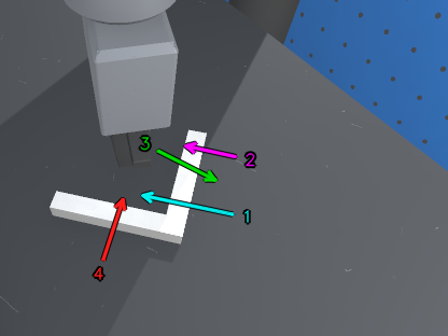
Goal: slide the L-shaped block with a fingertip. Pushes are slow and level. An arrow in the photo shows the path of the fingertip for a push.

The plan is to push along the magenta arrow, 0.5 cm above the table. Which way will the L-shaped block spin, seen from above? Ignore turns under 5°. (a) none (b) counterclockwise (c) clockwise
b
